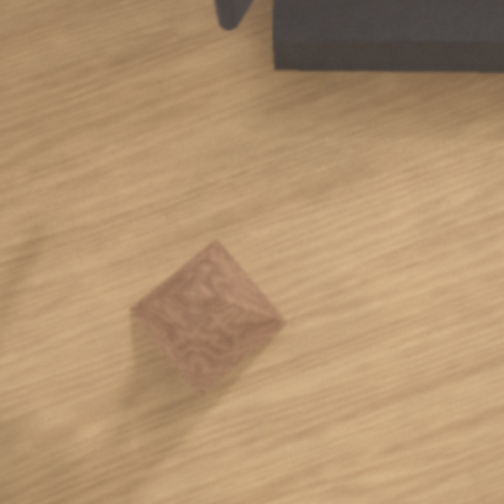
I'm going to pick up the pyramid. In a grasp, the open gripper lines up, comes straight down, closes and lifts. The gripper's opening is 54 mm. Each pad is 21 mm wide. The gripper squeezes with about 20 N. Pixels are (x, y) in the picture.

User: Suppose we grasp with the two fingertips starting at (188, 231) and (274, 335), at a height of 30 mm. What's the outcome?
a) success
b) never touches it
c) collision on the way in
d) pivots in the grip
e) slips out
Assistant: a
